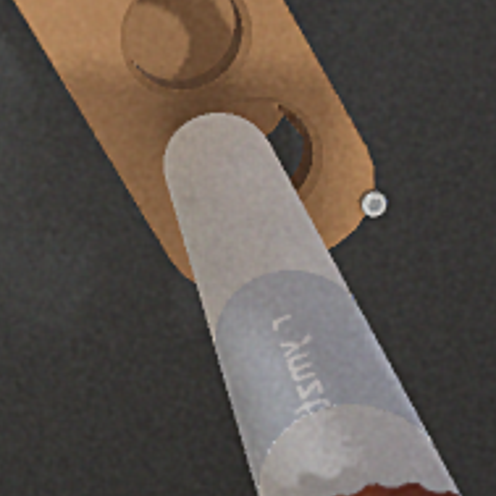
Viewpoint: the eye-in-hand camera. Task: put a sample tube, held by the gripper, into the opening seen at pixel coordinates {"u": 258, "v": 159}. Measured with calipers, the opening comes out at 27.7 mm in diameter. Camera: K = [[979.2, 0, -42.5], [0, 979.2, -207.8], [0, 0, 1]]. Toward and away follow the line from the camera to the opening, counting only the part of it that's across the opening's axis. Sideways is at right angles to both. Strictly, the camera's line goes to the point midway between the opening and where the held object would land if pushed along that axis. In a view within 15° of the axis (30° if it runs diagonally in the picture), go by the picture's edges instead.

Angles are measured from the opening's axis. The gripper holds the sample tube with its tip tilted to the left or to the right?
The tip is tilted to the right.

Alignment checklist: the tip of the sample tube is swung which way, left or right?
right

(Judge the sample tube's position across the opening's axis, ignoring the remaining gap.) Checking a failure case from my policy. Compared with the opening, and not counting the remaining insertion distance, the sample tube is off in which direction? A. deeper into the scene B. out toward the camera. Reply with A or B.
B

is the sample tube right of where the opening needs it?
no

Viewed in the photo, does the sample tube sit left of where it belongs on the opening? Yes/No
Yes
